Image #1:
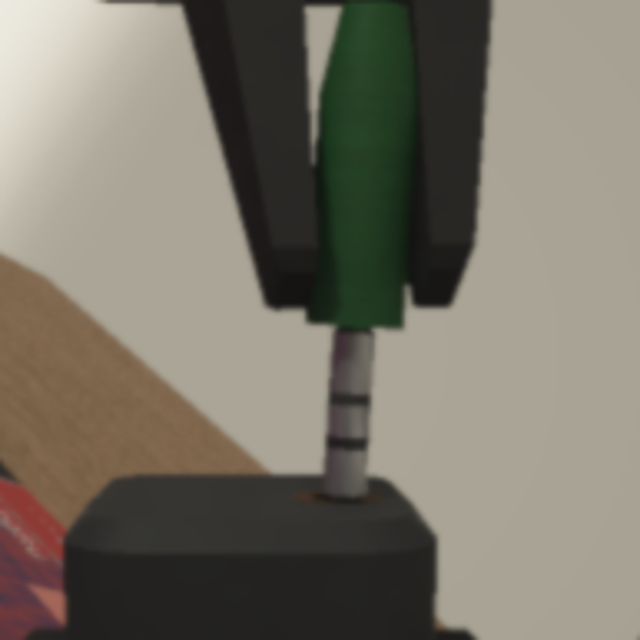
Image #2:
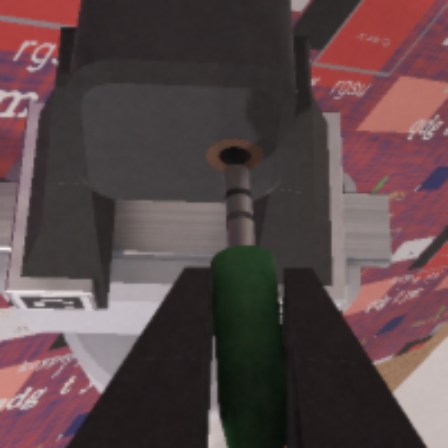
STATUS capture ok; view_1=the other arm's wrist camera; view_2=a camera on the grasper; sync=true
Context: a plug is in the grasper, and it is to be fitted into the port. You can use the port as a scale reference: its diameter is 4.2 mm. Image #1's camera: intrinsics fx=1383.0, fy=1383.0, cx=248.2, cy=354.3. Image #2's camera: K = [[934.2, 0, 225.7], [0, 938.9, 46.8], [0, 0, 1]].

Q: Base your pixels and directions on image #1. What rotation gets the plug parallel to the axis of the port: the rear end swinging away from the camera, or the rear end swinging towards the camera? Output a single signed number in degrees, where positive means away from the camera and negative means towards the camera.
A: 0
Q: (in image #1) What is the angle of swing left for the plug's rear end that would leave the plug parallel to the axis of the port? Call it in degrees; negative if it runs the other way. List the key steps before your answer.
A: Tip at (343,499)
30 mm back along its center line: (366,125)
If it were straight, that would be at (344,124)
The difference has a component of 22.2 px right
At about 12.62 px/mm, that's 22.2 / 12.62 = 1.8 mm
Its rear end leans asin(1.8 / 30) = 3° that way, so its tip points left
Answer: 3
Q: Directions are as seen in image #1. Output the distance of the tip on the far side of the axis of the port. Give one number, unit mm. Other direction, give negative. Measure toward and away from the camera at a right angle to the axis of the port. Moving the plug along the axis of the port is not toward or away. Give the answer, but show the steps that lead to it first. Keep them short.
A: Image #1: tip at (343,499), port at (337,497)
Image #2: tip at (235,168), port at (234,155)
Let g be the gap along the axis, d the offset away from image #1's camera, and s the offset to the right in image #1
s ≈ 0.5 mm
In image #1 it looks -0.2 mm out along the axis: 0.99 g + 0.16 d = -0.2
In image #2 it looks 1.7 mm out along the axis: 0.81 g - 0.58 d + 0.08 s = 1.7
Solving: g = 0.2 mm, d = -2.6 mm
Answer: -2.6
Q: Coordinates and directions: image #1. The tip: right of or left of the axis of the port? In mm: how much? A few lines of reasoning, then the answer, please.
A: Tip at (343,499), port at (337,497)
Gap along the axis ≈ 0.2 mm
Pushed straight in, it lands at (343,502)
Its miss has a component of 5.8 px right
Scale that way ≈ 12.29 px/mm
Offset = 5.8 / 12.29 = 0.5 mm
Answer: 0.5 mm right
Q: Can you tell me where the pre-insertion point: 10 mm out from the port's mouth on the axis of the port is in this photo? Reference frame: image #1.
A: (337,376)
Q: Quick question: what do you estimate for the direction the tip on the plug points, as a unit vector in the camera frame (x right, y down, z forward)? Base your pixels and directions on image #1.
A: [-0.06, 1.00, 0.05]
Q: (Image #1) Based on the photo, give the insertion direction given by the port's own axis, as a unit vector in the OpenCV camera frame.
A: [0.00, 1.00, 0.05]
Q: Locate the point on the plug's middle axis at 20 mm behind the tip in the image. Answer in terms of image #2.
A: (246,306)
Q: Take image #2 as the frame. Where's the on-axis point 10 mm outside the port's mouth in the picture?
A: (234,221)
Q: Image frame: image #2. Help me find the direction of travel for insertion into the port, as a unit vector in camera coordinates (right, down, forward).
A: [0.00, -0.73, 0.68]
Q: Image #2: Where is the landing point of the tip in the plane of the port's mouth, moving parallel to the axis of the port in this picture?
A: (235,167)
